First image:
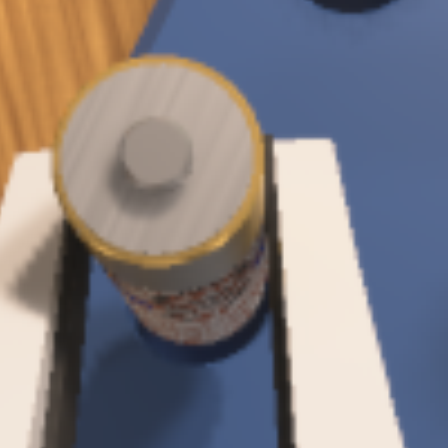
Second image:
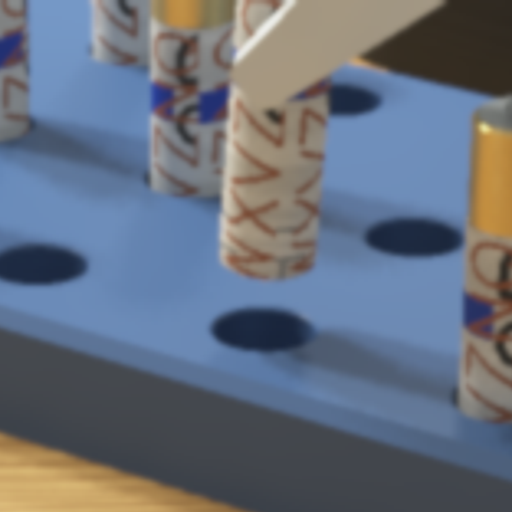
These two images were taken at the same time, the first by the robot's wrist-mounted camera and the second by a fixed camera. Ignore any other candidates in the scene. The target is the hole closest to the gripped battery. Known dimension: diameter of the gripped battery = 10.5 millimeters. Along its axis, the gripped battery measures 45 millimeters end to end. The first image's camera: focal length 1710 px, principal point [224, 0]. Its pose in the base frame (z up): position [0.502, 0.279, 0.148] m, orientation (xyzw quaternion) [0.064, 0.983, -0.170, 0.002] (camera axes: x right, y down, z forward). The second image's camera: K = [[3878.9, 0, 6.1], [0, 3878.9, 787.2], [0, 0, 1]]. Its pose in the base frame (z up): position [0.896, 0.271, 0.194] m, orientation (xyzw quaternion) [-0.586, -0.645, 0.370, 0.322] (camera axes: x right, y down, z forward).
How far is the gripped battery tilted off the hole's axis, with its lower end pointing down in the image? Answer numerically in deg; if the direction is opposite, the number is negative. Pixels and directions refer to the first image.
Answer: -3

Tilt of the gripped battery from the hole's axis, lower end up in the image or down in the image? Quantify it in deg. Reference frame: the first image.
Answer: 3 degrees up

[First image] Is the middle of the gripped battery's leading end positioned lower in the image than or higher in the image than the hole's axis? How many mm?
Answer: 0 mm

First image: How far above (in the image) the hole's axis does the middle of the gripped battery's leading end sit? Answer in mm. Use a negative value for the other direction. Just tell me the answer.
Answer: 0
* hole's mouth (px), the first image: [198, 289]
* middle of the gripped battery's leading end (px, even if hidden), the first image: [194, 272]
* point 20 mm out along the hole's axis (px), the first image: [186, 236]
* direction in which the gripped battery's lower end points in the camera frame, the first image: [0.03, 0.28, 0.96]
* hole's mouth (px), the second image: [264, 328]
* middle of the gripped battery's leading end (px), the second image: [267, 262]
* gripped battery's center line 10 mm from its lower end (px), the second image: [273, 177]
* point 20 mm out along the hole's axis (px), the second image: [267, 158]
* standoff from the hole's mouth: 8 mm
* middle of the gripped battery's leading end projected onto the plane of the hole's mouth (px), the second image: [265, 328]
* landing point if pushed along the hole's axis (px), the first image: [198, 291]
